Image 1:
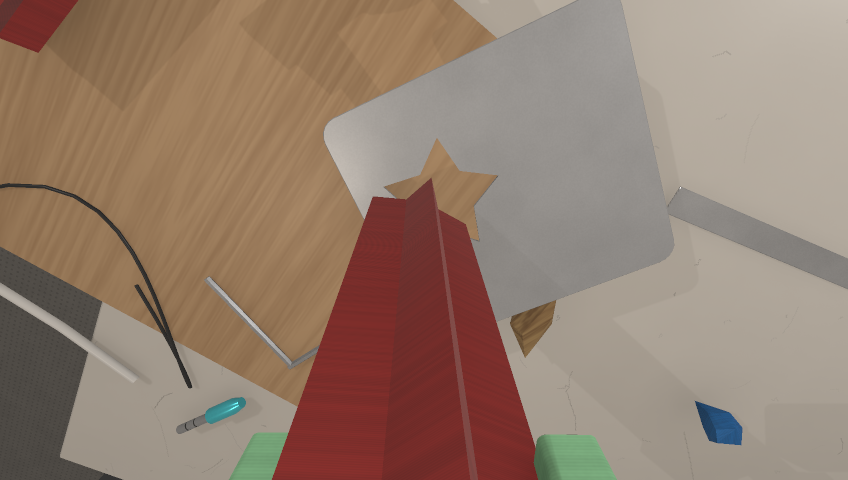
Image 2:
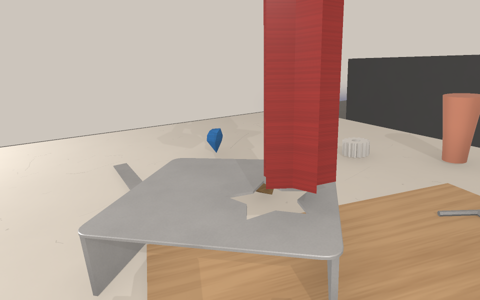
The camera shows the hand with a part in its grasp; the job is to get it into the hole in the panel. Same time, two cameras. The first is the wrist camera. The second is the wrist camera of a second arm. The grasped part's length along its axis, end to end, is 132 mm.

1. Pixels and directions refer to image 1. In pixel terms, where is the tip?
(415, 224)
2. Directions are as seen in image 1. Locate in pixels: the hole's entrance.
(442, 199)
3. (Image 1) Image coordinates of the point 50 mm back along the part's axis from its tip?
(414, 284)
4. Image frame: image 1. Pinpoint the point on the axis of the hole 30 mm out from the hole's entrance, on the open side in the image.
(445, 217)
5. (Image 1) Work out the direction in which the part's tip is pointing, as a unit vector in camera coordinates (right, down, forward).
[-0.02, -0.43, 0.90]
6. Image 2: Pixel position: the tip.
(296, 181)
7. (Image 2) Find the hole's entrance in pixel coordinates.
(270, 198)
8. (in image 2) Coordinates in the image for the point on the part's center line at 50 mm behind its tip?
(298, 93)
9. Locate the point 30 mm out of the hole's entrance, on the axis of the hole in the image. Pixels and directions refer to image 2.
(269, 149)
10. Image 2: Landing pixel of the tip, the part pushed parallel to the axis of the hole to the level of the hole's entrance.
(296, 197)
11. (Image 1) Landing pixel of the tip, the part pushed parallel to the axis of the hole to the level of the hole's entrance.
(416, 218)
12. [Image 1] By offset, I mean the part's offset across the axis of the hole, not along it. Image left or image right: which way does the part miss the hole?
Image left
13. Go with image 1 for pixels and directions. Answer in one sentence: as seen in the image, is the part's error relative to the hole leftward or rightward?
Its error is leftward.
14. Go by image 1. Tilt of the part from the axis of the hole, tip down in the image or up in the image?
Up
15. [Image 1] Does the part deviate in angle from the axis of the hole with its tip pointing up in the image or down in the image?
Up
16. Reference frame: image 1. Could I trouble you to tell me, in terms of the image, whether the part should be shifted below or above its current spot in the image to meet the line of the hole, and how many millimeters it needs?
Above, 9.1 mm
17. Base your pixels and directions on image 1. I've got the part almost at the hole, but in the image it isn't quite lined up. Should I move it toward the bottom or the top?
top
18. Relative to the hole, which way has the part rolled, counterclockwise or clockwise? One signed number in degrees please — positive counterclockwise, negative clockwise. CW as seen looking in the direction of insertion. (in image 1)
-24
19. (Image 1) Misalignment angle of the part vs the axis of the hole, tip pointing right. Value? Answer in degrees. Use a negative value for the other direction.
-1
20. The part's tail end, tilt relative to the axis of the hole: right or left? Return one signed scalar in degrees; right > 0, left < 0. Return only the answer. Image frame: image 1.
1
